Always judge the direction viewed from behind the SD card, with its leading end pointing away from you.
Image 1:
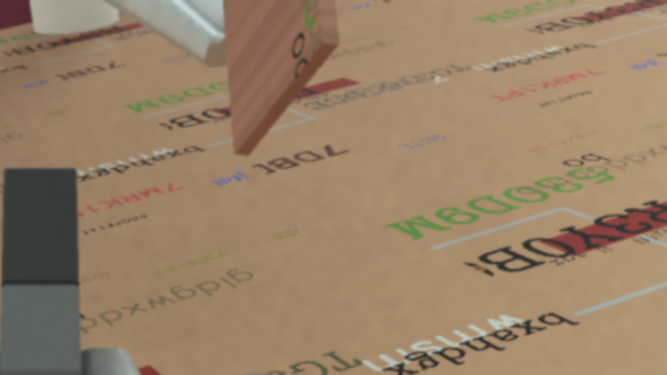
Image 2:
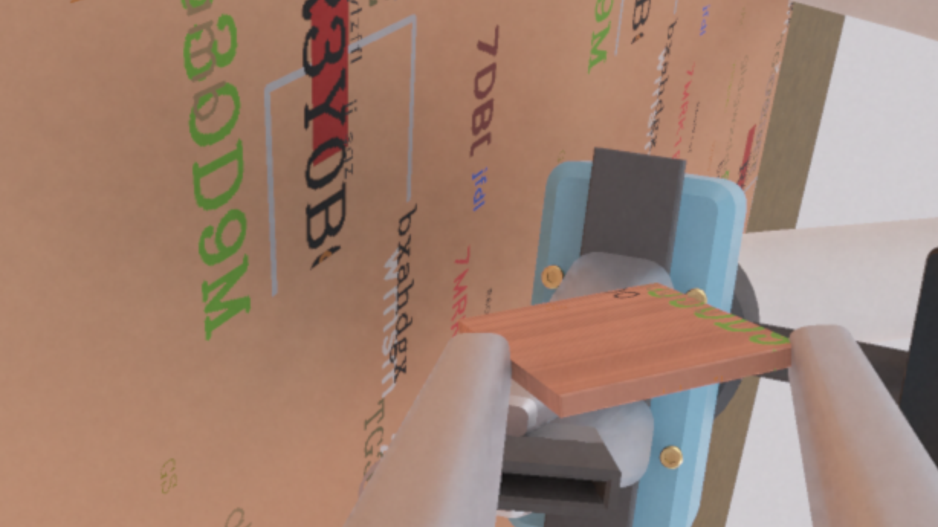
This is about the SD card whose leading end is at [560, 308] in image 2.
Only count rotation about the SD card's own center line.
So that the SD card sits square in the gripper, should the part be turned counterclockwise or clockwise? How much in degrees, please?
3.6° clockwise
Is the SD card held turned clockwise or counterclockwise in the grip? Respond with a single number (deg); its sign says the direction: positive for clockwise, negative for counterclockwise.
-3.6
